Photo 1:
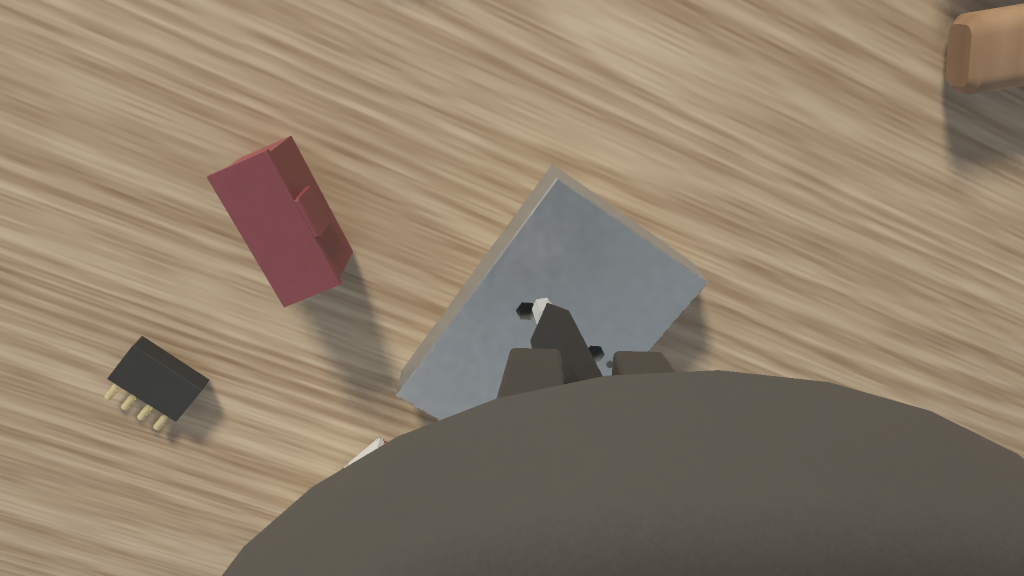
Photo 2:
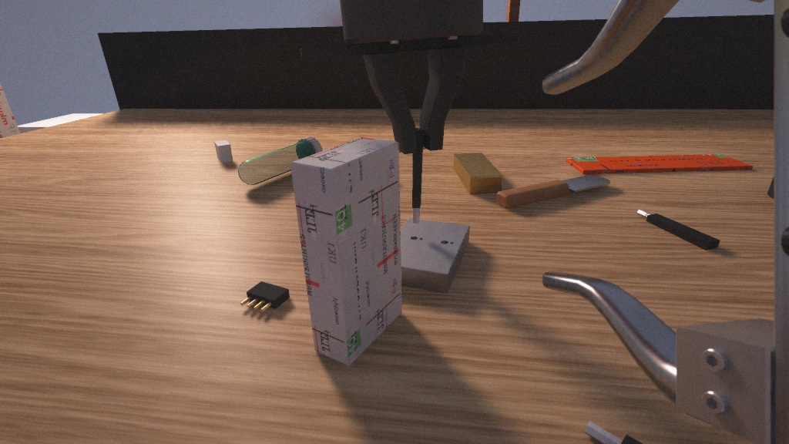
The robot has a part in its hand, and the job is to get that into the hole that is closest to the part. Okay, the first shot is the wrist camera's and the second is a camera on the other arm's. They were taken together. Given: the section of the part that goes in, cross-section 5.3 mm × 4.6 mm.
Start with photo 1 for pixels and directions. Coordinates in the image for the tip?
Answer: (542, 307)

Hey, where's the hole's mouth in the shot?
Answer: (526, 311)

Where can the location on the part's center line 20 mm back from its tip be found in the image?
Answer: (554, 338)

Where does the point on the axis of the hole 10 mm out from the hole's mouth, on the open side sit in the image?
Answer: (528, 328)

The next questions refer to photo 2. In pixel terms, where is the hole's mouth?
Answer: (414, 238)

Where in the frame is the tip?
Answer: (416, 222)

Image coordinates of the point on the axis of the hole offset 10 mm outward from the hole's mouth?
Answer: (413, 225)

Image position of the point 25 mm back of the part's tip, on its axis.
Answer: (417, 188)

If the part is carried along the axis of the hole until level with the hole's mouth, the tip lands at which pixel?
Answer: (416, 234)

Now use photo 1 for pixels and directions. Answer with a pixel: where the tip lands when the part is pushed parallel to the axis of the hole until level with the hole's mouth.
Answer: (539, 292)

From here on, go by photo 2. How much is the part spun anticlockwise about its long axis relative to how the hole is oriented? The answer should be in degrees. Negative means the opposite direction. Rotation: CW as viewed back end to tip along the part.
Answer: 13

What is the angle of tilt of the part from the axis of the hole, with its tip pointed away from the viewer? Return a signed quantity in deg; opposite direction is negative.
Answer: -5

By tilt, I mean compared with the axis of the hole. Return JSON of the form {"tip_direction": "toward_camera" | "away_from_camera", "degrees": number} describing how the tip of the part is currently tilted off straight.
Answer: {"tip_direction": "toward_camera", "degrees": 5}

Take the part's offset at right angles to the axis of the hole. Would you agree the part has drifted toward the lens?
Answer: No

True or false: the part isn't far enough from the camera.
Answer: False

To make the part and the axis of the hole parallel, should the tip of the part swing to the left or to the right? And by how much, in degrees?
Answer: right, 1°

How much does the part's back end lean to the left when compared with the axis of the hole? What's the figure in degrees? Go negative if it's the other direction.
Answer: -1

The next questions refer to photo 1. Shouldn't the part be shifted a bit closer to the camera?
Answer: No

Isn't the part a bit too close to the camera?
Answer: Yes
